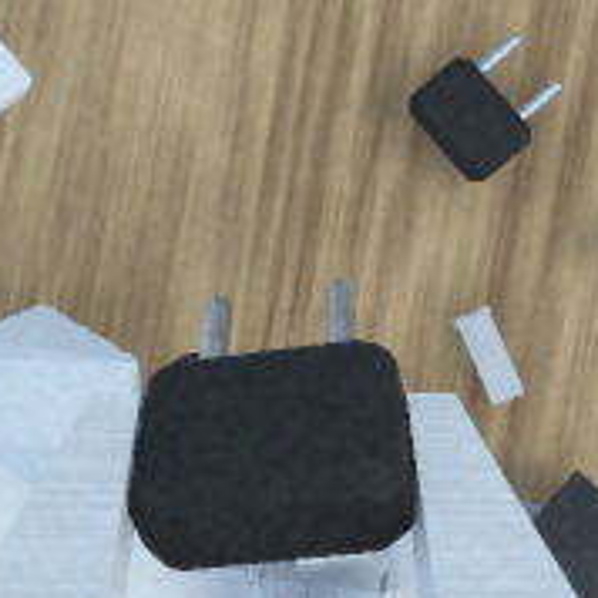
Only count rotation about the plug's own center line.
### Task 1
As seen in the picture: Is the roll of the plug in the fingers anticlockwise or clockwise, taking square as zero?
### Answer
anticlockwise

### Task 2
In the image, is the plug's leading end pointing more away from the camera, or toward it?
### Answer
away

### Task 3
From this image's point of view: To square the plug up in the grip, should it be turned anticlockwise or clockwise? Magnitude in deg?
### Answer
clockwise, 11.6°

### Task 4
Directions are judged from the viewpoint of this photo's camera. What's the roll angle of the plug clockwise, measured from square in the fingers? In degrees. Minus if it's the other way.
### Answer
-11.6
